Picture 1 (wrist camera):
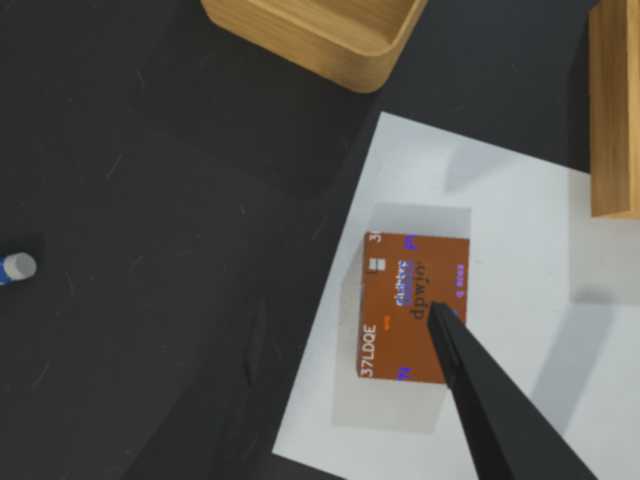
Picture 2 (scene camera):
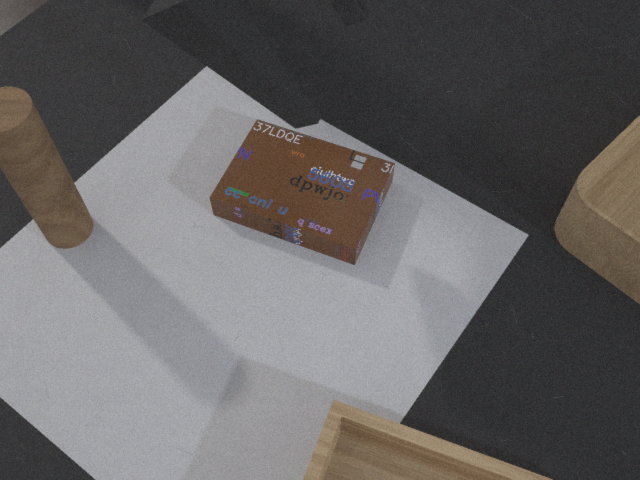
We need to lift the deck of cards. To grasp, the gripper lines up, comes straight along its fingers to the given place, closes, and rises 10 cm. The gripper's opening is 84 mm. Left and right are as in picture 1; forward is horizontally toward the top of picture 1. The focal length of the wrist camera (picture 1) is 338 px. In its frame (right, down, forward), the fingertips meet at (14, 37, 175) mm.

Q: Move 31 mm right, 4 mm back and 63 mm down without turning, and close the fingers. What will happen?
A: A finger hits the deck of cards on the way in.

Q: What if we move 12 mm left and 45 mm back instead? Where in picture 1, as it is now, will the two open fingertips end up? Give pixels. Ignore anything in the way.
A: (242, 397) and (407, 401)

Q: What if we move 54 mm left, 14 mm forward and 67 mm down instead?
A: (208, 276) and (324, 278)
